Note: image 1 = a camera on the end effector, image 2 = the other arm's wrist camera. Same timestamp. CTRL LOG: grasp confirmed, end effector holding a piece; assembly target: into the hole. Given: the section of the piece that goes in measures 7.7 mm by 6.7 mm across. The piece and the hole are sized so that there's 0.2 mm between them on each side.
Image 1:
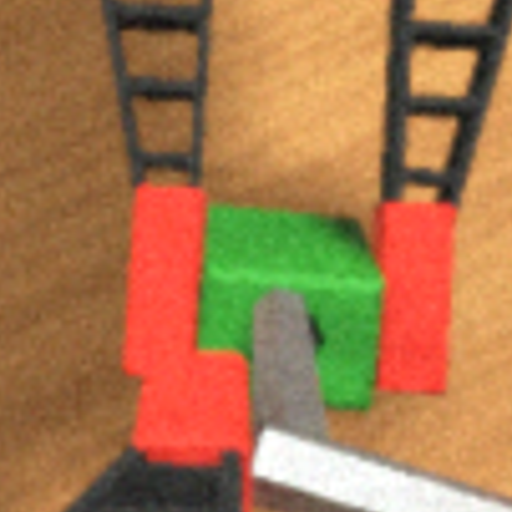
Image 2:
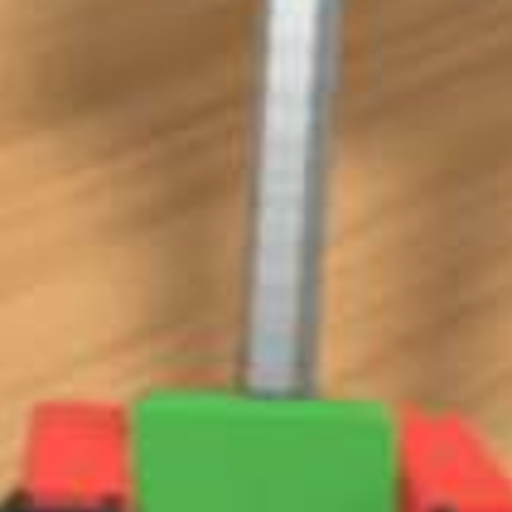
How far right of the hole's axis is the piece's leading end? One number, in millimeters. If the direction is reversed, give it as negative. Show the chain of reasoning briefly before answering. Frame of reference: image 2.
Tip at (274, 393), hole at (247, 394)
Gap along the axis ≈ 0.3 mm
Pushed straight in, it lands at (274, 397)
Its miss has a component of 26.2 px right
Scale that way ≈ 10.65 px/mm
Offset = 26.2 / 10.65 = 2.5 mm
So: 2.5
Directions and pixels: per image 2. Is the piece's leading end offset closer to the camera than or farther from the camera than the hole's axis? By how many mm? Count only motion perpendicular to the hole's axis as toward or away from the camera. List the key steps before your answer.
Image 2: tip at (274, 393), hole at (247, 394)
Image 1: tip at (281, 313), hole at (295, 338)
Let g be the gap along the axis, d the offset away from image 2's camera, and s the offset to the right in image 2
s ≈ 2.5 mm
In image 2 it looks 0.2 mm out along the axis: 1.0 g + 0.04 d = 0.2
In image 1 it looks -3.4 mm out along the axis: 0.27 g + 0.91 d - 0.31 s = -3.4
Solving: g = 0.3 mm, d = -3.0 mm
So: Closer, 3.0 mm
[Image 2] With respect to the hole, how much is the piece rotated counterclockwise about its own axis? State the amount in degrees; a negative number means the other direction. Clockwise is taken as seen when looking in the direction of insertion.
-12
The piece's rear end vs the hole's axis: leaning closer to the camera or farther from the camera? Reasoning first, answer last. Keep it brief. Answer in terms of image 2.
If it were straight, the piece would be seen about 88° from end-on
It's seen about 85° from end-on
Its rear end leans 88 - 85 = 3° closer to the camera, so its tip points farther from the camera
So: Closer
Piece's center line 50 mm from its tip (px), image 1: (289, 412)
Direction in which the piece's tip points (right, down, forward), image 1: [0.04, -0.09, 1.00]
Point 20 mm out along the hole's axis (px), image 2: (255, 186)
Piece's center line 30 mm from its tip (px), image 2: (294, 73)
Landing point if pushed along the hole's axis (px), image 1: (280, 313)
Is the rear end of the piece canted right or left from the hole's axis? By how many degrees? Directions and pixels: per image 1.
0 degrees
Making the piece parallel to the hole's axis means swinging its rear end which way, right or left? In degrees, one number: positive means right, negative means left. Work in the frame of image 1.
0
